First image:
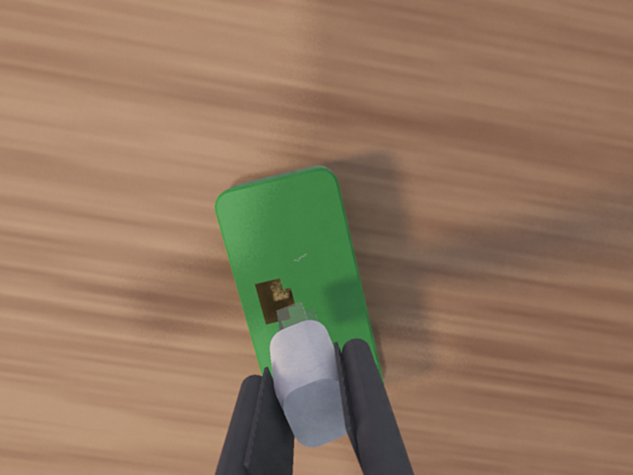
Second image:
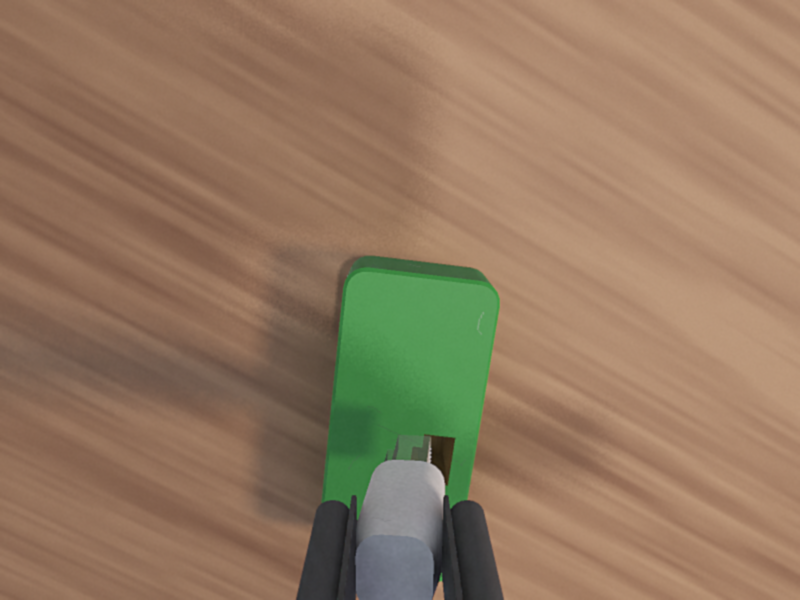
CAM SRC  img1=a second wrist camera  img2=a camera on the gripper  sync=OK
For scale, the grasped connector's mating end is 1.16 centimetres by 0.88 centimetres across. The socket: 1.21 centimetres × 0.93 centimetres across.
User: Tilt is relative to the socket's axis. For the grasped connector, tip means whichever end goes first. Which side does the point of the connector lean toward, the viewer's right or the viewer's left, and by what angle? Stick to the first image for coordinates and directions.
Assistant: The viewer's left, 7°
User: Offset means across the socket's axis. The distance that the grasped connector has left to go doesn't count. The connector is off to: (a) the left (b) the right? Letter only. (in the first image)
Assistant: b
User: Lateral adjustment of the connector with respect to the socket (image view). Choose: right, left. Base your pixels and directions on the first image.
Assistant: Left
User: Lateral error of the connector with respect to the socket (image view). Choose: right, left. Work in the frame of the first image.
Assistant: Right
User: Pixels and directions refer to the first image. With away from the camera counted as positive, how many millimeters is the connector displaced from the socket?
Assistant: 2 mm
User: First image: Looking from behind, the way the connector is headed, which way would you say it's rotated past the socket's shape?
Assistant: Counterclockwise.
